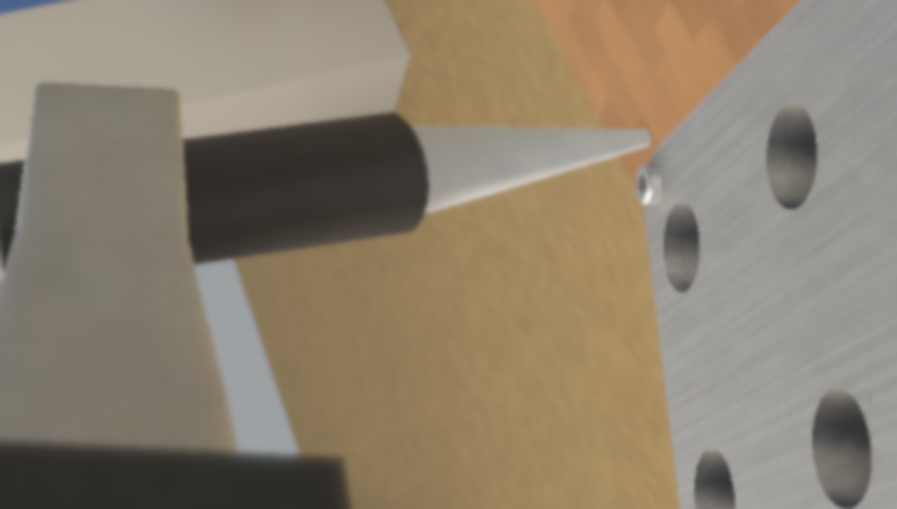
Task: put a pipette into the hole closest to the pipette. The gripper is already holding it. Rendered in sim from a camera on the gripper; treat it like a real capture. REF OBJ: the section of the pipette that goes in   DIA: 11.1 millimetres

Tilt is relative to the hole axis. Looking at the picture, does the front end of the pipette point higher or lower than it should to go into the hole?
higher
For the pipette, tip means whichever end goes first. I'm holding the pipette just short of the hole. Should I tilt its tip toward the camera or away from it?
Toward the camera.
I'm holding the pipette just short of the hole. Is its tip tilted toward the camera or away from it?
Away from the camera.
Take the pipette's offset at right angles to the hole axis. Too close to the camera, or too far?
Too far.
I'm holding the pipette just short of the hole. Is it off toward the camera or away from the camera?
It's off away from the camera.
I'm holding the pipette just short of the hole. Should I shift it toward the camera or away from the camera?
I should shift it toward the camera.
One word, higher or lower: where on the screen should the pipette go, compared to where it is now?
lower
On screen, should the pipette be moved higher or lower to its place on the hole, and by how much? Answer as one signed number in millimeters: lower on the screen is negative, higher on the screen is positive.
-1 mm
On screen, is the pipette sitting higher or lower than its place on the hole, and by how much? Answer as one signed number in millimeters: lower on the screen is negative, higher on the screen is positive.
+1 mm
